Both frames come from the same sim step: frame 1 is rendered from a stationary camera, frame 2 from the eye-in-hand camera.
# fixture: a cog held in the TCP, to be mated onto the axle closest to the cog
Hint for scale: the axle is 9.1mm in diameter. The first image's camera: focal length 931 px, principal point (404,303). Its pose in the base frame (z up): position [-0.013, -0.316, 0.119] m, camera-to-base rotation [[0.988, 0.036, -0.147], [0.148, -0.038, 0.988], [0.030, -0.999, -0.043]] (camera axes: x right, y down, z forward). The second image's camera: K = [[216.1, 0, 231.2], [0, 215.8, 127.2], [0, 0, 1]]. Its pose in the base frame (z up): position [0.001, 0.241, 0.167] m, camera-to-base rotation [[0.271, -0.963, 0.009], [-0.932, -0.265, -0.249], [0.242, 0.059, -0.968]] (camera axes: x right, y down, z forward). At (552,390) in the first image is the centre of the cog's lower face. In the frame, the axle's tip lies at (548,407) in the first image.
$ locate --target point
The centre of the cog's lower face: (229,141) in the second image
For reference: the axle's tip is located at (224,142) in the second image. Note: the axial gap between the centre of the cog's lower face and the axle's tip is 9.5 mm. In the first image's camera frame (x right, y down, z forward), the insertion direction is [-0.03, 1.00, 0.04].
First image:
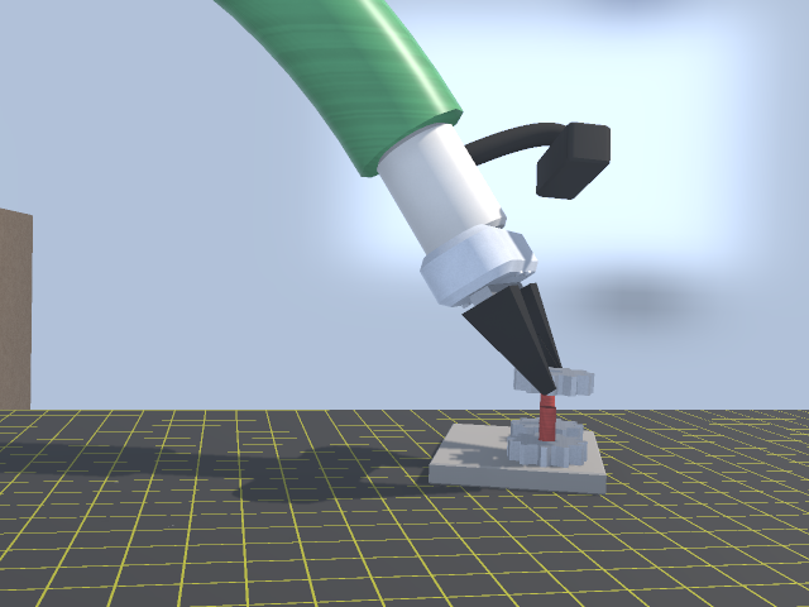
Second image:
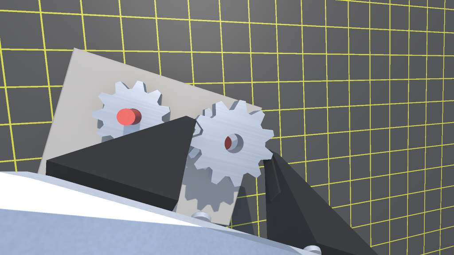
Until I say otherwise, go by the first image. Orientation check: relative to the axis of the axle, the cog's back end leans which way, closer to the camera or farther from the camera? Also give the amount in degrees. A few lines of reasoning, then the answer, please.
If it were straight, the cog would be seen about 83° from end-on
It's seen about 82° from end-on
Its back end leans 83 - 82 = 1° closer to the camera, so its leading end points farther from the camera
Answer: closer, 1 deg
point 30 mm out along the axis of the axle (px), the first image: (550,353)
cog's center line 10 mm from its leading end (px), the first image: (553,372)
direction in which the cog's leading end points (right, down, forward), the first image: [-0.05, 1.00, 0.05]
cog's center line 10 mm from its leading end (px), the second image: (233,143)
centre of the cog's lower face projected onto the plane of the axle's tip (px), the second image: (225,139)
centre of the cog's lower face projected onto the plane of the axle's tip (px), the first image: (552,407)
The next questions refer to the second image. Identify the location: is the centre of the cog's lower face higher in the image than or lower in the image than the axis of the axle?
higher
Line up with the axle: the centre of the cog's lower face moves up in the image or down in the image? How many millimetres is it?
down, 2.1 mm
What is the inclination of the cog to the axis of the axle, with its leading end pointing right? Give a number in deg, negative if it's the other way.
-1
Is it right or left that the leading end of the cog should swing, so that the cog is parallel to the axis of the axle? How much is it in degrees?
right, 1 deg
